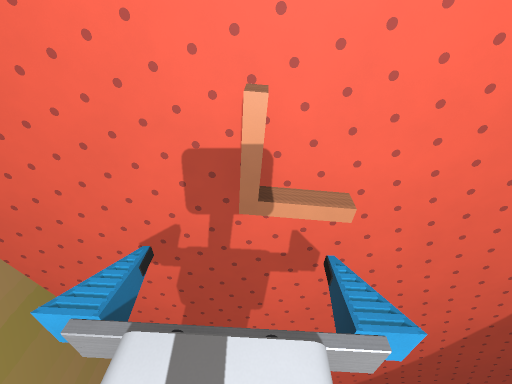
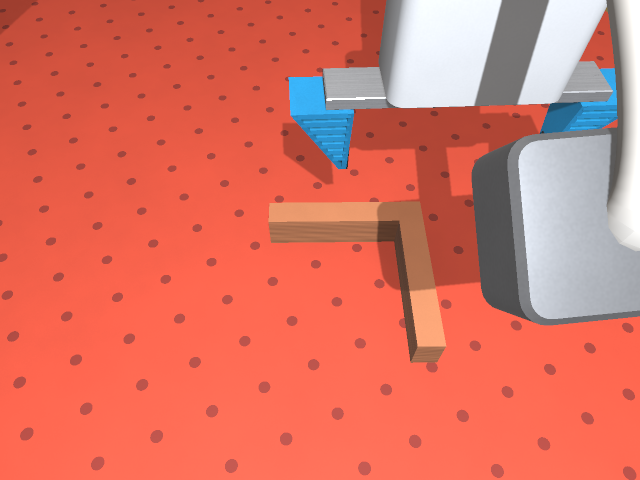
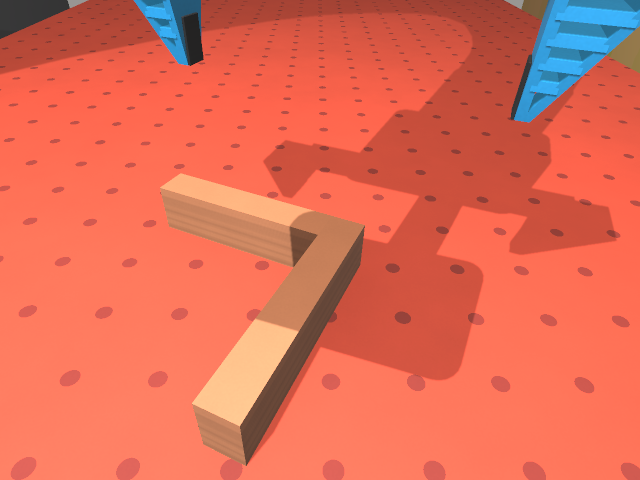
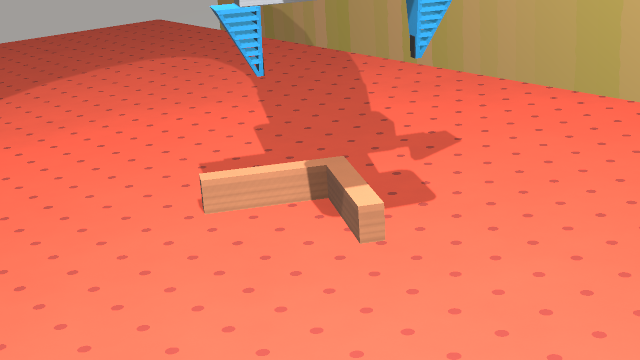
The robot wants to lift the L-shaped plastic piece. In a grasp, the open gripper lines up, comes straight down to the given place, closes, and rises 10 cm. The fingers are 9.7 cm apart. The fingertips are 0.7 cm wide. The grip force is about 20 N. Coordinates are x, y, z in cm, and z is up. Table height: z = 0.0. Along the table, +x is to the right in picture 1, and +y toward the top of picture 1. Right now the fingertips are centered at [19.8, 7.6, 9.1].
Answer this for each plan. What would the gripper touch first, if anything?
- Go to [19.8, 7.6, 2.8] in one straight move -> Nothing
